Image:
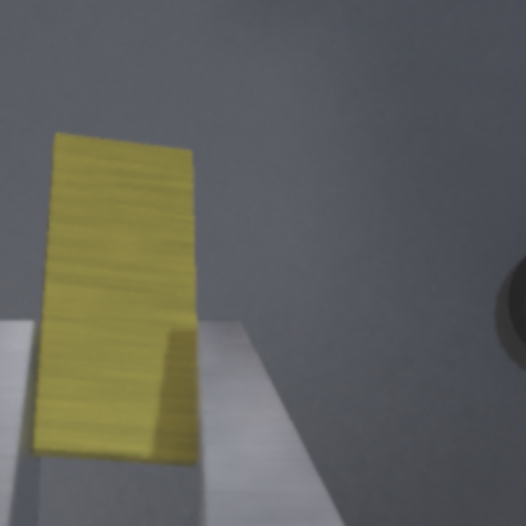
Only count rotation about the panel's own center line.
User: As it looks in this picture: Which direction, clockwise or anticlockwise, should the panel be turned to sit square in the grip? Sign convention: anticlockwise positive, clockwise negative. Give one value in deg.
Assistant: 12

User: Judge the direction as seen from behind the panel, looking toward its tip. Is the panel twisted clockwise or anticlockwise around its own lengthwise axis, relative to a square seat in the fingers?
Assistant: Clockwise

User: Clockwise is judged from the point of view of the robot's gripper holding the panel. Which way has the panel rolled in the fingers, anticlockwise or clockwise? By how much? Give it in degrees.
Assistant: 12° clockwise
